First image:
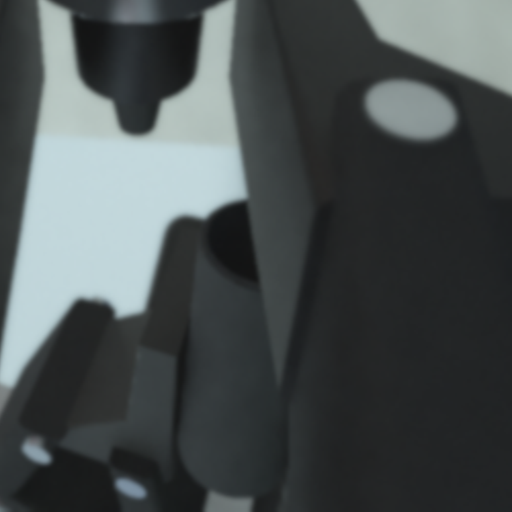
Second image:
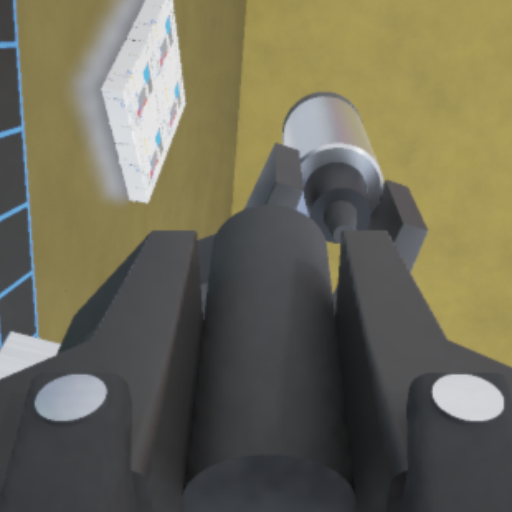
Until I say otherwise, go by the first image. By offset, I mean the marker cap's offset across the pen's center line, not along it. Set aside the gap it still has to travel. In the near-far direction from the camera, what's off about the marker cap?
It's too far from the camera.
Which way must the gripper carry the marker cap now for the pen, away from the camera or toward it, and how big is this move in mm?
Toward the camera, 6.2 mm.
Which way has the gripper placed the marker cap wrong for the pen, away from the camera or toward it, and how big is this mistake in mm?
Away from the camera, 6.2 mm.
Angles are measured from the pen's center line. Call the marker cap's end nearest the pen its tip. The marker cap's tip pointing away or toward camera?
away
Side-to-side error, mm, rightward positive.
14.6 mm
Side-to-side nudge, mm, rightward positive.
-14.6 mm
